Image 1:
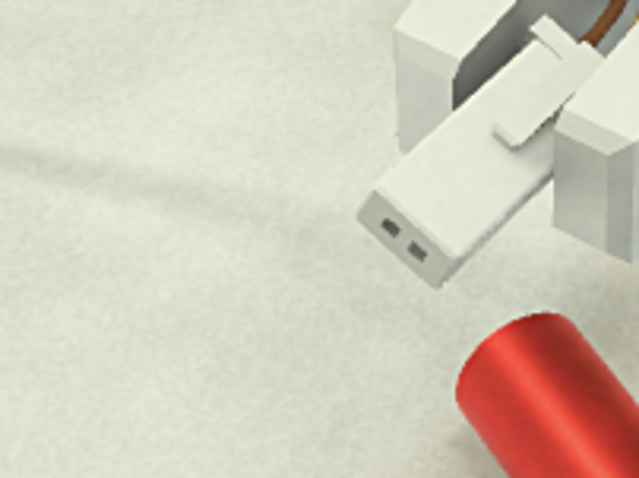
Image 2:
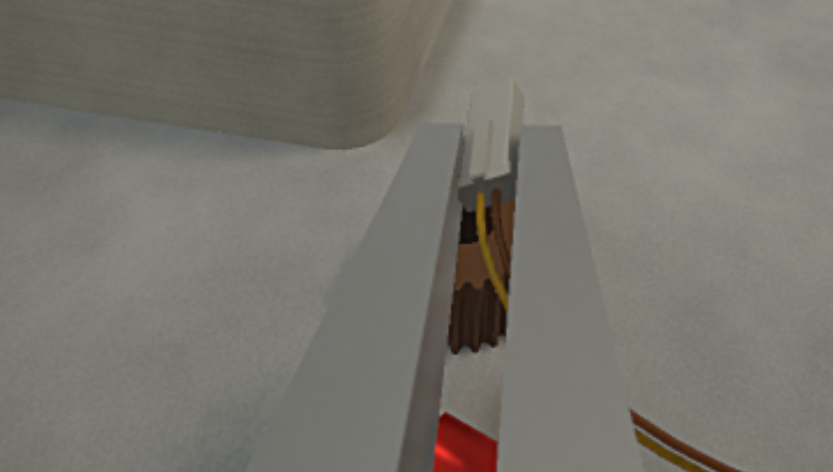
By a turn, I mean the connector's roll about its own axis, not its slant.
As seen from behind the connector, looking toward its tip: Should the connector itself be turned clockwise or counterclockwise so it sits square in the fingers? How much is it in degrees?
25° clockwise

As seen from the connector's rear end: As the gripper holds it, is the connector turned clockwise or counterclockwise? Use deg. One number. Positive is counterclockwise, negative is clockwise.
+25

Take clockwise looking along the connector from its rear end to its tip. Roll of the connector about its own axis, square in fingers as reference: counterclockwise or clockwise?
counterclockwise

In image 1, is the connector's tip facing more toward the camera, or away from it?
toward

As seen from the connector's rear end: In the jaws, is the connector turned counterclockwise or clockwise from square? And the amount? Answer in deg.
25° counterclockwise
